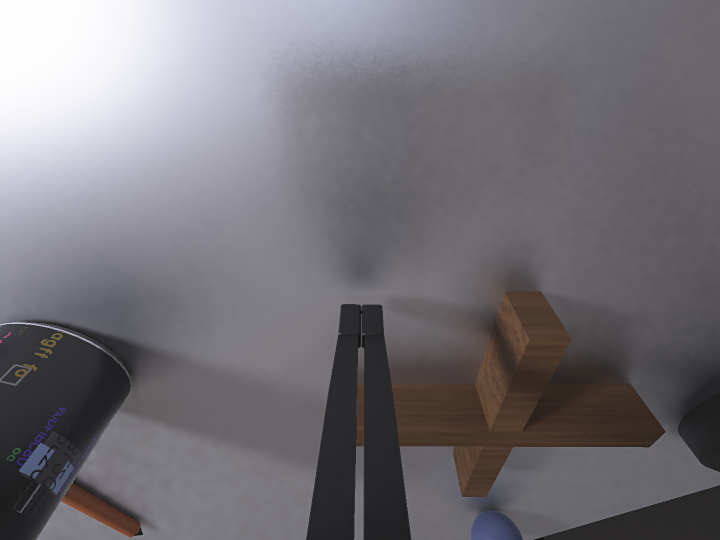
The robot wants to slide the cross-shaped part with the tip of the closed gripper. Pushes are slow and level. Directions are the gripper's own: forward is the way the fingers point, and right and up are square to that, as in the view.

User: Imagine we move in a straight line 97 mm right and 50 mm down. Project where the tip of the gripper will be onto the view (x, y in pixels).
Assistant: [545, 382]

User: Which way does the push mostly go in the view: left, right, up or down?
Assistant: right

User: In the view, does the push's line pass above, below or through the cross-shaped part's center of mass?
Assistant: Above it

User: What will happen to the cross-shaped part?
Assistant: It slides, and turns clockwise by about 25° (seen from above).

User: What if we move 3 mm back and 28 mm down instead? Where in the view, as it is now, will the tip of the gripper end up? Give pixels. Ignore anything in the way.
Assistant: [360, 357]

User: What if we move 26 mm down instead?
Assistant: [361, 350]
